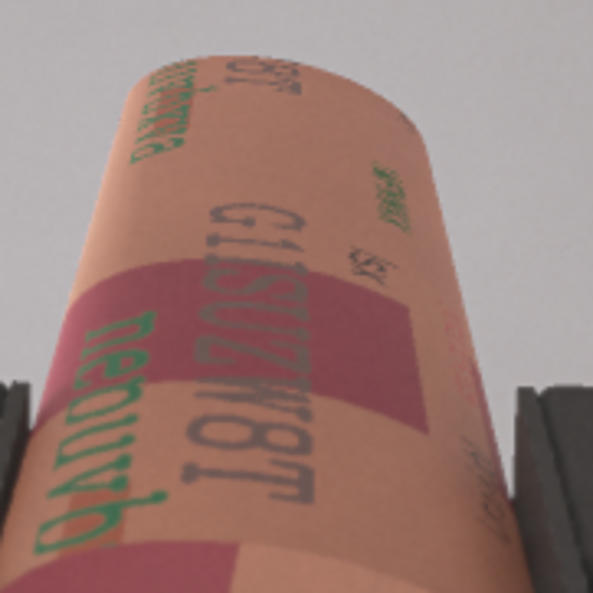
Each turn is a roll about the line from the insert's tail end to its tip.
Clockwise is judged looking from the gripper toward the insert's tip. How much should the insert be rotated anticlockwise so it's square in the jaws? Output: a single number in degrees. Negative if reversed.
11

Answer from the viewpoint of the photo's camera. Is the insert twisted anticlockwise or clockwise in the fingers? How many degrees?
11° clockwise

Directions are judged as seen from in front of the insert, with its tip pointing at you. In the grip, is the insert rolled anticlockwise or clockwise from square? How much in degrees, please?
11° anticlockwise
